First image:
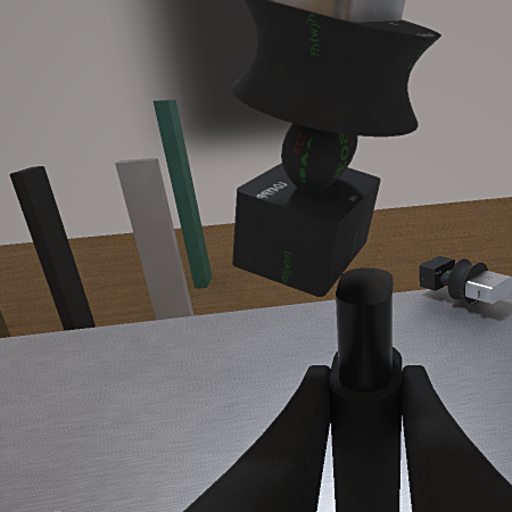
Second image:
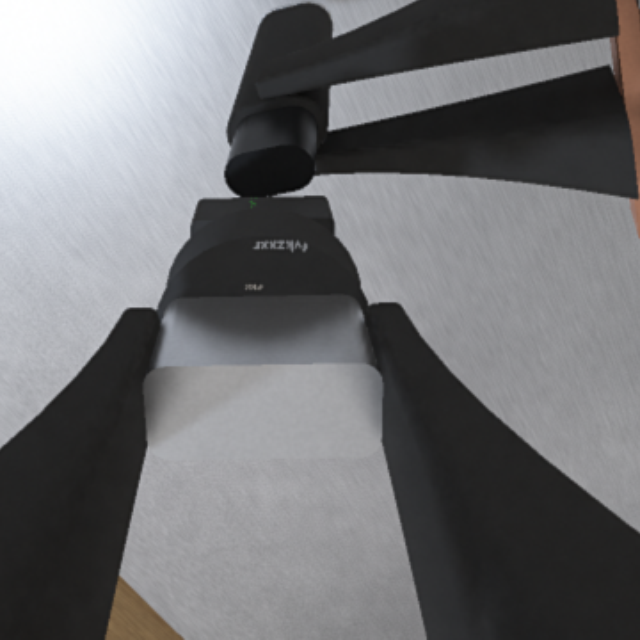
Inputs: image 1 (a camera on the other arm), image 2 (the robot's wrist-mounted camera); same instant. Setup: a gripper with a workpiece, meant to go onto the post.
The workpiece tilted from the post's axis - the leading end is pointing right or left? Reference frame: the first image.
left
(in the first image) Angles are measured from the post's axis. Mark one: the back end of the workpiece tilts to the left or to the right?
right
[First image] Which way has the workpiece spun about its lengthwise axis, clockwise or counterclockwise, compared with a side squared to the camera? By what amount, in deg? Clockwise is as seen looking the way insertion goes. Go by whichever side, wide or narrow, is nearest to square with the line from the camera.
clockwise, 20°
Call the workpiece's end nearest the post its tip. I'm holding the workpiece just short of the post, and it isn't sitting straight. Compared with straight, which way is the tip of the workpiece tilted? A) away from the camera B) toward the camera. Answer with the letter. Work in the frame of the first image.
A
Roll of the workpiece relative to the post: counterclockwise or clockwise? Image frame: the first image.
clockwise
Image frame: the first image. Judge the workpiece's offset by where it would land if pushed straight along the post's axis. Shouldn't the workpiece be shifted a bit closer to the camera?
Yes
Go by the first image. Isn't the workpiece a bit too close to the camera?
No
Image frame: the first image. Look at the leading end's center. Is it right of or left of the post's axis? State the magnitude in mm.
left, 14.7 mm
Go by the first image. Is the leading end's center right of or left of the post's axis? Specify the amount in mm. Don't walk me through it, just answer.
left, 14.7 mm
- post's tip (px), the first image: (365, 284)
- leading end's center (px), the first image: (305, 252)
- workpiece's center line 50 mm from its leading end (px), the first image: (338, 38)
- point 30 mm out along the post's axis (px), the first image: (363, 162)
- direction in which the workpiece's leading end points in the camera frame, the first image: [-0.21, 0.82, 0.54]
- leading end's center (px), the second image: (263, 240)
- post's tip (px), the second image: (269, 172)
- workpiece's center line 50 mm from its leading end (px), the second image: (263, 325)
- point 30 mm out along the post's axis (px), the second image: (257, 238)
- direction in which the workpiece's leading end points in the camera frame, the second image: [0.02, -0.26, 0.96]
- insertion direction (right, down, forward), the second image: [0.11, -0.50, 0.86]
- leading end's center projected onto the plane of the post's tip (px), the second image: (265, 226)
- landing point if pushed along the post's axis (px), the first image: (307, 276)
